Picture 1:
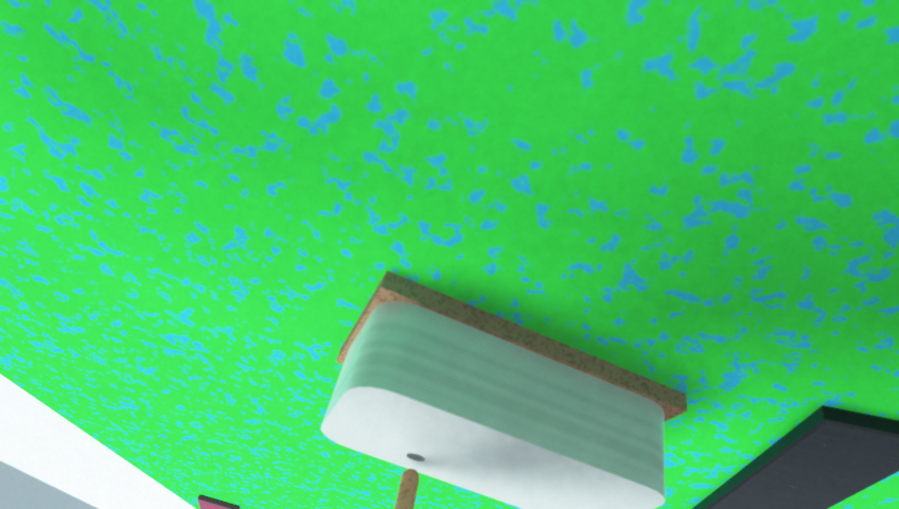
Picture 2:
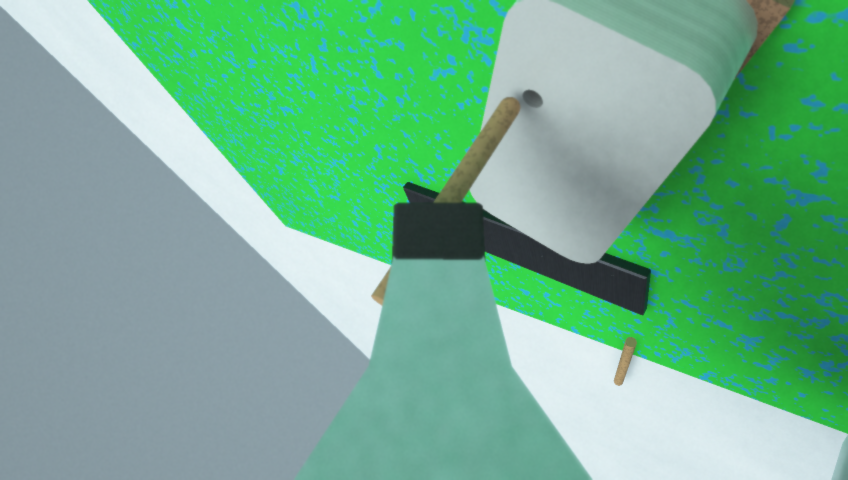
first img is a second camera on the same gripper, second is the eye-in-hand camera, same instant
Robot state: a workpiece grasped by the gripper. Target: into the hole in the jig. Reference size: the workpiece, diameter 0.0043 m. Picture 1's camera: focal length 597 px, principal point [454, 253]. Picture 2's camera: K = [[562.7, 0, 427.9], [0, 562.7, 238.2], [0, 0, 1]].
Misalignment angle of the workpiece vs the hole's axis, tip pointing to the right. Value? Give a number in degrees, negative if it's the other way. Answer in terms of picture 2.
-3
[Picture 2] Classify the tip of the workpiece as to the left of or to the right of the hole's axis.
Left
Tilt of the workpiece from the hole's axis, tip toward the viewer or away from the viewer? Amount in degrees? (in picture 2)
Toward, 1 degree
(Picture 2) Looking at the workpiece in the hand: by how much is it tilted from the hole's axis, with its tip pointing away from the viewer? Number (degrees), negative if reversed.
-1
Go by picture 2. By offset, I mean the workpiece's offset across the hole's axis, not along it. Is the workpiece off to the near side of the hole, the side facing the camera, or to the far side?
far
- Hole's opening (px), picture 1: [415, 457]
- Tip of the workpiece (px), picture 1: [412, 469]
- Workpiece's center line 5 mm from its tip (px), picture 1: [407, 490]
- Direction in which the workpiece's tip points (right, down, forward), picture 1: [0.16, -0.75, 0.64]
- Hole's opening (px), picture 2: [532, 98]
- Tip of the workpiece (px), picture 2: [514, 100]
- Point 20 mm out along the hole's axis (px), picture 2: [480, 169]
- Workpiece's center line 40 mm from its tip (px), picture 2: [408, 260]
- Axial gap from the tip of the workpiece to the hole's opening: 1.9 mm
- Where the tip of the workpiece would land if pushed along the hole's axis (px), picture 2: [519, 94]
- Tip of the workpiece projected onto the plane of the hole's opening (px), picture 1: [414, 461]
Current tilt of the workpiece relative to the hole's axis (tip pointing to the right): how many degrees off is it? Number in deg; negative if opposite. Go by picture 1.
-2
